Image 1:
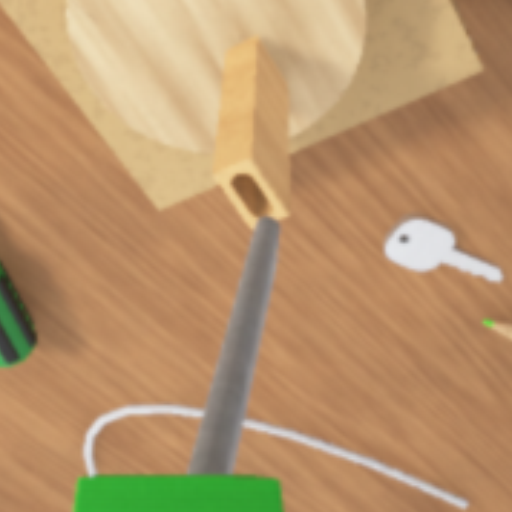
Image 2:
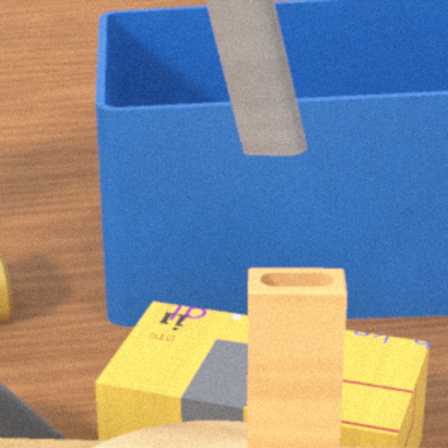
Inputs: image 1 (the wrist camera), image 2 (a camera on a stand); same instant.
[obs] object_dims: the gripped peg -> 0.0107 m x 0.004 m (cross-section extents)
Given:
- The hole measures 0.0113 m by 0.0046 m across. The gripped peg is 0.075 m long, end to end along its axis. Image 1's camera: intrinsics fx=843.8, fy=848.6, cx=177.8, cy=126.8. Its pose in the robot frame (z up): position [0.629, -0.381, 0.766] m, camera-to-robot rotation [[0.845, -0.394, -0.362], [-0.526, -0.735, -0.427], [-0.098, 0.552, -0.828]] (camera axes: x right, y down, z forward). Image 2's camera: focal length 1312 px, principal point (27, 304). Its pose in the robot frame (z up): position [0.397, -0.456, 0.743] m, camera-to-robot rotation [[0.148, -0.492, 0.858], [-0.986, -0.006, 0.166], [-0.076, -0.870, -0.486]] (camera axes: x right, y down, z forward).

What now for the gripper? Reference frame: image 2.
Tilt the gripped peg's tail end 13 deg right, pivoting on its leading end. Roll it 33 deg counterclockwise, as seen from its tail end. Move the gripped peg 3.7 mm right and 5.0 mm toward the camera. Then push it straight in.

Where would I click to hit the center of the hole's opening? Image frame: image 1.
(252, 196)

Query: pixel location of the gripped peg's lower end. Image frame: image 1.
(266, 245)

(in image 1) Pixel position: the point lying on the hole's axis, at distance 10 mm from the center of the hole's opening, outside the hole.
(250, 232)

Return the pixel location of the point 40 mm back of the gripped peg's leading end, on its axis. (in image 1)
(224, 417)

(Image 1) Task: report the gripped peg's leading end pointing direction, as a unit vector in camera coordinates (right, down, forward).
[0.21, -0.37, 0.90]

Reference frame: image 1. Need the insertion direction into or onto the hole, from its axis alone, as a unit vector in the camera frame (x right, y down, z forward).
[0.10, -0.55, 0.83]

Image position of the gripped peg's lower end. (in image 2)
(275, 149)

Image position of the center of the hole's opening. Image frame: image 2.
(296, 279)

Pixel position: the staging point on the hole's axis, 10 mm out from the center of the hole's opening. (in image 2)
(298, 221)

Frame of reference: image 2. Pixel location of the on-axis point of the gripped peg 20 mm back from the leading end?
(245, 26)

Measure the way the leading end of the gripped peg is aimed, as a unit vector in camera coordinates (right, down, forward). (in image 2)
[0.30, 0.85, 0.44]

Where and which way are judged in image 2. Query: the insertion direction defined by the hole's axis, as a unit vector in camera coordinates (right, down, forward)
[0.08, 0.87, 0.49]

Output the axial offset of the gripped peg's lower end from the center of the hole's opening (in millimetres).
19.7 mm

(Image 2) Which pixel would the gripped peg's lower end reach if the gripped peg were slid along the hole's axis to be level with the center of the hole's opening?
(273, 264)

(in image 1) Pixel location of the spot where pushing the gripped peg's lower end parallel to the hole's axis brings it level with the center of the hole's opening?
(267, 171)

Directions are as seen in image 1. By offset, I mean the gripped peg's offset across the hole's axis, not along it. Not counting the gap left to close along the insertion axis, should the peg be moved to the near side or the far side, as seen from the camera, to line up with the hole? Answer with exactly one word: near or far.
far

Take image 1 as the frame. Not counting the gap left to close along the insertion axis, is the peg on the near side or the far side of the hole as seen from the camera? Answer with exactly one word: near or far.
near
